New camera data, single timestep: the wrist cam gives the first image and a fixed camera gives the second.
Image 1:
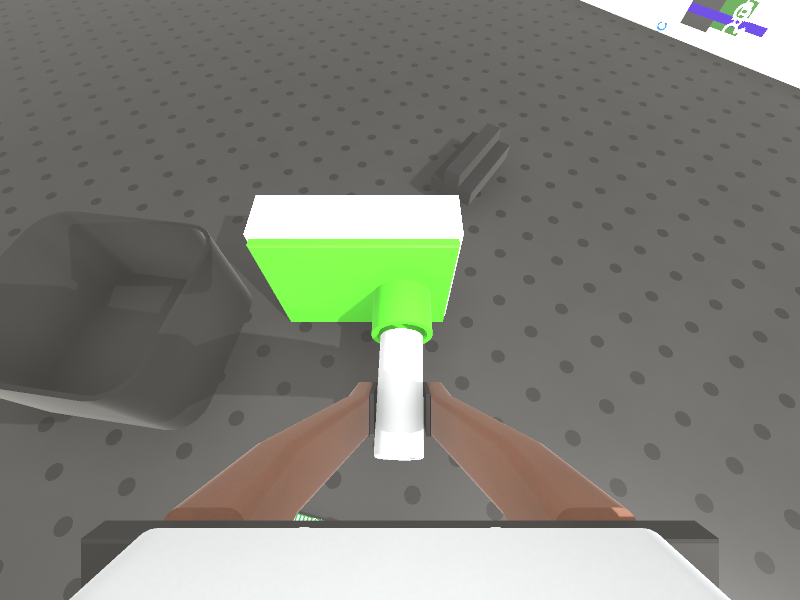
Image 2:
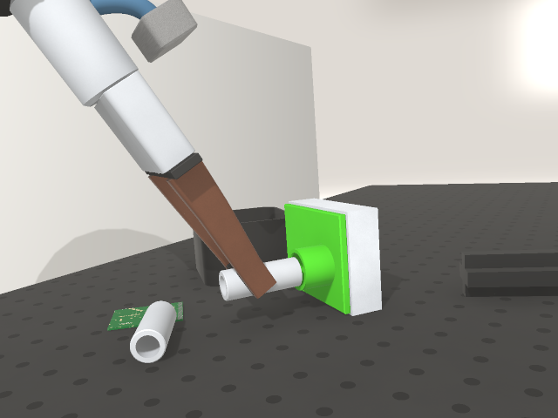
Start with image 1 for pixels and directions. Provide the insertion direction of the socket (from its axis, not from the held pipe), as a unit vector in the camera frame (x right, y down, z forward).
[0.00, -0.85, 0.52]
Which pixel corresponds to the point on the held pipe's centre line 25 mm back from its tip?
(400, 381)
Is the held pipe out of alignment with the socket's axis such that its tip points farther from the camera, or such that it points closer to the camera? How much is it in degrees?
1.3 degrees closer
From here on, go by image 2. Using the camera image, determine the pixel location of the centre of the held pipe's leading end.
(295, 271)
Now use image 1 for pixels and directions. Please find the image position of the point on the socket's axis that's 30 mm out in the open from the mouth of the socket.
(402, 388)
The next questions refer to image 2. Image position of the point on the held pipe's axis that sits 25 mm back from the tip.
(267, 277)
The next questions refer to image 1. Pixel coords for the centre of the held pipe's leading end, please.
(401, 337)
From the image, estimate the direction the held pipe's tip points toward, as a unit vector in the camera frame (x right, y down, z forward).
[0.02, -0.87, 0.50]
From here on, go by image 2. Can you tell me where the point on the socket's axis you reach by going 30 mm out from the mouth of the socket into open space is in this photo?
(262, 275)
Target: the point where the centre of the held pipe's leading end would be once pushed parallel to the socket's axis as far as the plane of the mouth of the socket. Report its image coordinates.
(296, 271)
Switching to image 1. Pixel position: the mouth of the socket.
(402, 335)
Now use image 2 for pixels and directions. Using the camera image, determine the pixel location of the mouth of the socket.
(296, 269)
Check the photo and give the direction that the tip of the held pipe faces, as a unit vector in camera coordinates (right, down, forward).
[0.92, -0.13, 0.37]
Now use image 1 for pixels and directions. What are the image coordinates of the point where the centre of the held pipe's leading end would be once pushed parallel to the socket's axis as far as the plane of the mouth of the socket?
(401, 336)
